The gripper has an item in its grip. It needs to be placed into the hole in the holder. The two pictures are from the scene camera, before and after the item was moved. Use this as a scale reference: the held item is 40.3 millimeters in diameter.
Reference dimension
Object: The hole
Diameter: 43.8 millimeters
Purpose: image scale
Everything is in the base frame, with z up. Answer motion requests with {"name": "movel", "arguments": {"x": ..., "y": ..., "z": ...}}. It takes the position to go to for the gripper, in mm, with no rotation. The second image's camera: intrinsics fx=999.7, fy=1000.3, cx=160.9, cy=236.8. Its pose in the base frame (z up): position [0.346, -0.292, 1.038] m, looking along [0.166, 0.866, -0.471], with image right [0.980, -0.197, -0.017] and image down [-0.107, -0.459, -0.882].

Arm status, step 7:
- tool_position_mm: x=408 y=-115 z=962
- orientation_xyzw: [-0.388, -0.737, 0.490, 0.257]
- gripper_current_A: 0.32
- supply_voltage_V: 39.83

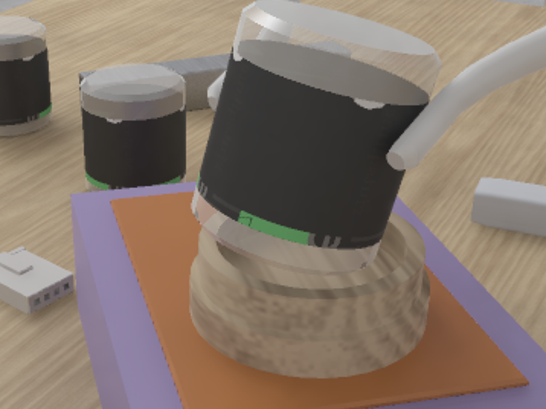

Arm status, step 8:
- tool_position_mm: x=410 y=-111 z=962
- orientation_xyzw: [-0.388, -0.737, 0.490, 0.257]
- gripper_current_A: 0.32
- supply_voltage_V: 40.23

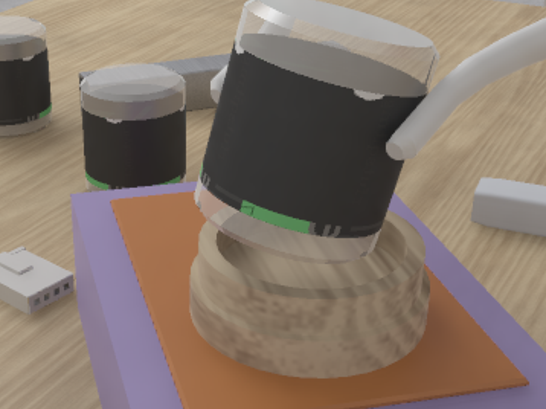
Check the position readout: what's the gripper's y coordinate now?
-111 mm
